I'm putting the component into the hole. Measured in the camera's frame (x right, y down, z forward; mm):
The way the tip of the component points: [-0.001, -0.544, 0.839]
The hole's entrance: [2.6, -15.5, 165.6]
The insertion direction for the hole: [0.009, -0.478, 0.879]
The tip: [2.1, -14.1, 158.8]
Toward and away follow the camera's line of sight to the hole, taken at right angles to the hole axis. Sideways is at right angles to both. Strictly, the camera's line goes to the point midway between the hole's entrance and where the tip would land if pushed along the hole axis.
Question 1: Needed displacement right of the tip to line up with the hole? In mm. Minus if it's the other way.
0
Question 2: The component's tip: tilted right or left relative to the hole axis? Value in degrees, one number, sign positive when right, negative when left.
-1
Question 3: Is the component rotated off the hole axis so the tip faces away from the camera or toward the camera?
Toward
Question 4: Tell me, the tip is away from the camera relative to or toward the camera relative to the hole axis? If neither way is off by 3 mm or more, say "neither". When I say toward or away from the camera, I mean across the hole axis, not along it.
neither
